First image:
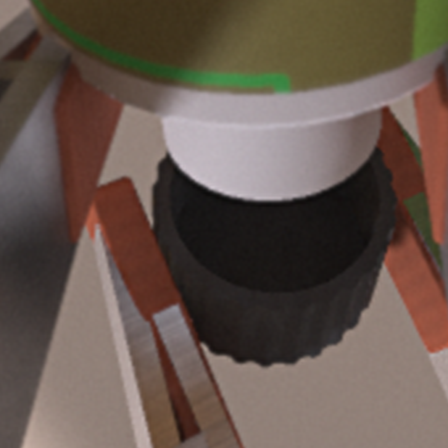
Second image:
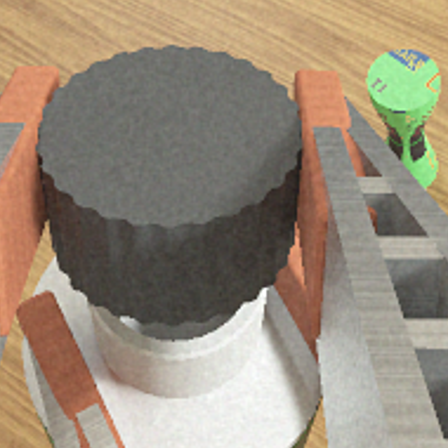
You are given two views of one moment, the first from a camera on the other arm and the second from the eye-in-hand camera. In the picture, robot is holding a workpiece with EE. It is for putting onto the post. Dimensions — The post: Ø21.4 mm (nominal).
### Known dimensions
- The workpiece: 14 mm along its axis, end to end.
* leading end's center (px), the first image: (275, 193)
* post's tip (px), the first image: (272, 121)
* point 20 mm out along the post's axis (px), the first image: (277, 254)
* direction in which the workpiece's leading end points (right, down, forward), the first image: [0.10, -0.66, -0.75]
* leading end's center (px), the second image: (174, 225)
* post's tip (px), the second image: (176, 268)
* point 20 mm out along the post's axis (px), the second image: (173, 180)
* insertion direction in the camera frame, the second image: [-0.04, 0.58, 0.82]
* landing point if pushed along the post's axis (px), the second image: (175, 267)
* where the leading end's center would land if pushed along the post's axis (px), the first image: (273, 120)
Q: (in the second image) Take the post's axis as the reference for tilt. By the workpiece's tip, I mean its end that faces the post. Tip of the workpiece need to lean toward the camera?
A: No
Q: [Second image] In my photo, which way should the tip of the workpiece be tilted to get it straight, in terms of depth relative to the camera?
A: Away from the camera
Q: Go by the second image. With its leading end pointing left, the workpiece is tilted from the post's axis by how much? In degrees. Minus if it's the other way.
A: 0.0
